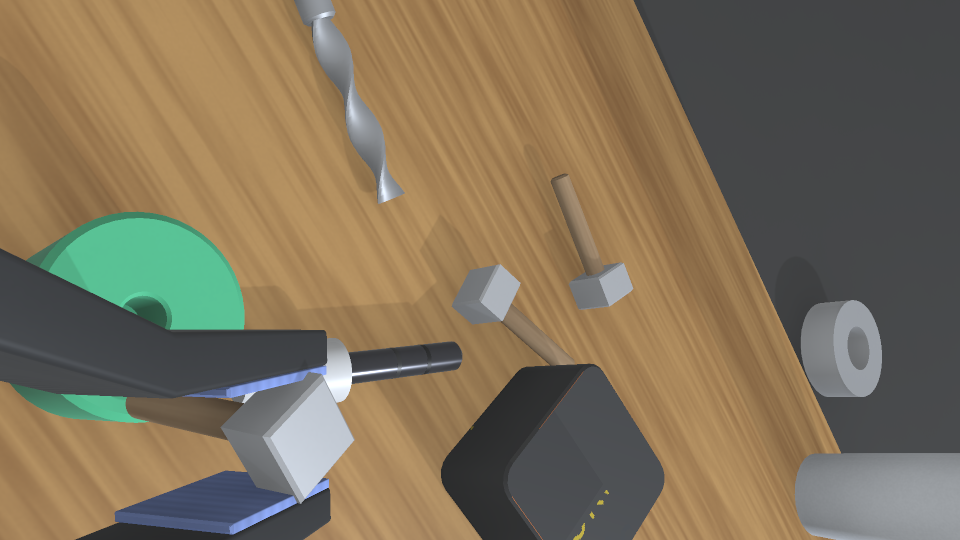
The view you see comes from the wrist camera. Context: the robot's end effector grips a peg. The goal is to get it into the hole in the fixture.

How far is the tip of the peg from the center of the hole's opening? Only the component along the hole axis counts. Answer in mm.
2.2 mm

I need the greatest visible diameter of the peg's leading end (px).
28 px

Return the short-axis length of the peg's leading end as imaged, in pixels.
23 px

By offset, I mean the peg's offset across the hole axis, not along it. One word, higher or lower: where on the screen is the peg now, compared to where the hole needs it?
lower

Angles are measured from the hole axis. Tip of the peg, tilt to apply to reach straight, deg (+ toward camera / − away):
-16°

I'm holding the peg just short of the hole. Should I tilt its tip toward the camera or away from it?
Away from the camera.

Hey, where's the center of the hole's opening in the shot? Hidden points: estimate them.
[144, 318]

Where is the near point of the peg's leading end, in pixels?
[126, 403]

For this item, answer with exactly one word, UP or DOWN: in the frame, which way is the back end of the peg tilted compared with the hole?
DOWN

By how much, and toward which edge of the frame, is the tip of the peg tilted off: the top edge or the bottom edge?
10° toward the top edge

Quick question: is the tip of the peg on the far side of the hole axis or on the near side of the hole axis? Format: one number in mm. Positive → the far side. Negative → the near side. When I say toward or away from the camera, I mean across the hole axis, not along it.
-2.6

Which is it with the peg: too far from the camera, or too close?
Too close to the camera, 2.6 mm.

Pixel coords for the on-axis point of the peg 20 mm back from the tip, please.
[232, 421]

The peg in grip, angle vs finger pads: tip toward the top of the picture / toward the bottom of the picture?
Up

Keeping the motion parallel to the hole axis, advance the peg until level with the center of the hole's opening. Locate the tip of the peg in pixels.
[134, 400]

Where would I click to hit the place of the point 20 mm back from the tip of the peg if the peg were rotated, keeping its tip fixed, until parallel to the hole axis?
[190, 400]

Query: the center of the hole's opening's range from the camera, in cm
13.1 cm

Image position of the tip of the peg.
[139, 400]
